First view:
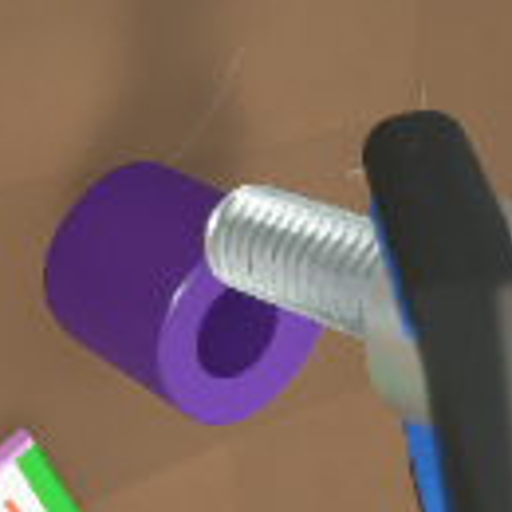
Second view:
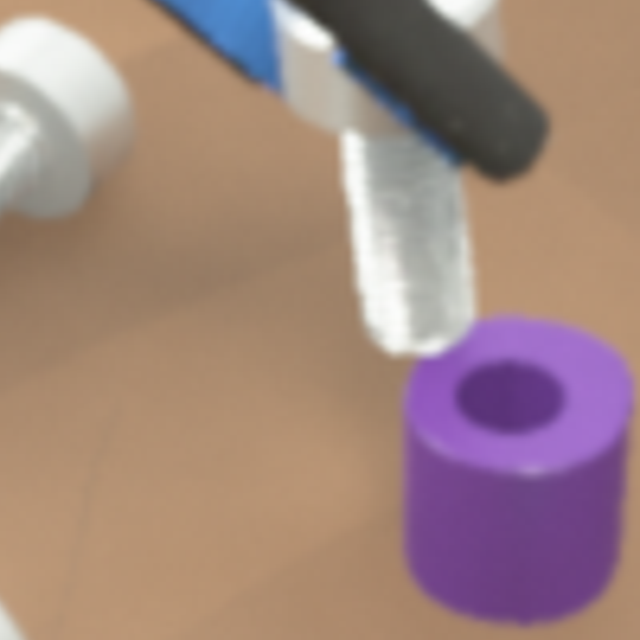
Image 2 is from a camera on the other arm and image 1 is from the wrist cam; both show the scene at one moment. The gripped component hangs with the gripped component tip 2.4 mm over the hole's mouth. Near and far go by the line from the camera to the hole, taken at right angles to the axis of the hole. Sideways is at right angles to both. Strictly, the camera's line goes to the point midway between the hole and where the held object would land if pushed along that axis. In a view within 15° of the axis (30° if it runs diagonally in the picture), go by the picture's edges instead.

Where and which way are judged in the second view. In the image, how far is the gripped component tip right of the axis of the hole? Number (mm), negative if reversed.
-10.0
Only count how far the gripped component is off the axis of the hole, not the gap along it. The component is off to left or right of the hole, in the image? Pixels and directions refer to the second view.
Left
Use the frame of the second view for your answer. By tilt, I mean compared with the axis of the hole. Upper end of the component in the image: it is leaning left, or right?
left
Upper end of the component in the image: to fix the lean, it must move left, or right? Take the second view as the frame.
right
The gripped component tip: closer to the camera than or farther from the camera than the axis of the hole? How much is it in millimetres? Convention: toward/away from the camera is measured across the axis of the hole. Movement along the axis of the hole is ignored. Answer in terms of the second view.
farther, 9.2 mm
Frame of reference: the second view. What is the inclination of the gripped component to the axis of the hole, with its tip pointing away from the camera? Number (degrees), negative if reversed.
-4
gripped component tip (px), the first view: (244, 234)
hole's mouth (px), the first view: (237, 329)
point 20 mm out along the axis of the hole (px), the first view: (357, 399)
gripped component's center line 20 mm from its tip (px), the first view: (368, 279)
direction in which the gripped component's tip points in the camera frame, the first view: [-0.56, -0.23, 0.80]
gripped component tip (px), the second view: (420, 323)
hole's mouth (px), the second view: (510, 396)
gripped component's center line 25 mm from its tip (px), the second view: (400, 132)
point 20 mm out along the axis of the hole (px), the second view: (515, 254)
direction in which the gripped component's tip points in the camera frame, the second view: [0.03, 0.78, 0.63]
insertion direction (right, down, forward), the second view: [-0.06, 0.73, 0.68]
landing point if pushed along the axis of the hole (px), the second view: (420, 339)
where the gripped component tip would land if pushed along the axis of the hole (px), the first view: (230, 227)
